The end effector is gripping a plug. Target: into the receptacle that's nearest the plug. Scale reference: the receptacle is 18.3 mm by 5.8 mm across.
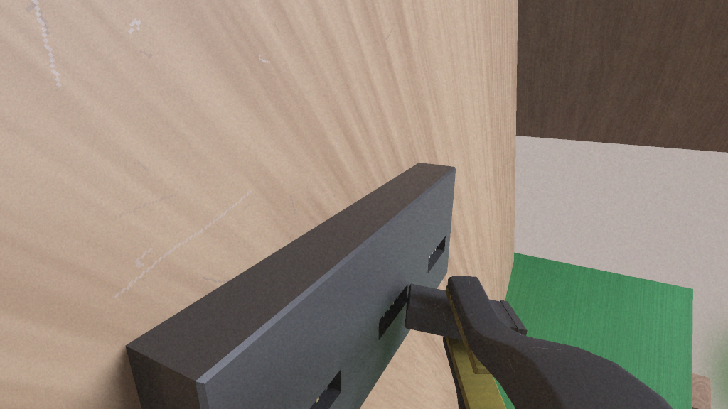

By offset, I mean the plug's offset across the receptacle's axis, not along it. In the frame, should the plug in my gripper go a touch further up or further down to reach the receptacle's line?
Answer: down

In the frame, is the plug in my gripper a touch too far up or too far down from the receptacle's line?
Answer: up

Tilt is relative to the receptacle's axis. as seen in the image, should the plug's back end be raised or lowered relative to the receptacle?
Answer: it should be lowered.

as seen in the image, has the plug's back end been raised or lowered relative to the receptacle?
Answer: it's been raised.

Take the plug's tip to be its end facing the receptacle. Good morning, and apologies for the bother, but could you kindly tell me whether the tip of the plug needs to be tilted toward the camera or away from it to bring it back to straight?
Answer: Away

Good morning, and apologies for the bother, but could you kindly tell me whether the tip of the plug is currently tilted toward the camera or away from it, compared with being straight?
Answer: Toward
